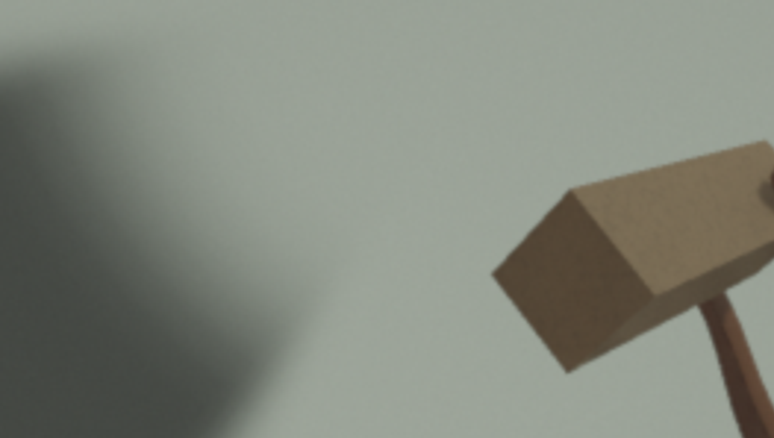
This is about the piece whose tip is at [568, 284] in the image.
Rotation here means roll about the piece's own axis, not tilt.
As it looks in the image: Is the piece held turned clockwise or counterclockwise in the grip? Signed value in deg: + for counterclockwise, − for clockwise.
14

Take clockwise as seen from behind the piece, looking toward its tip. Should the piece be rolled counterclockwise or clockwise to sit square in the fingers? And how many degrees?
14 deg counterclockwise
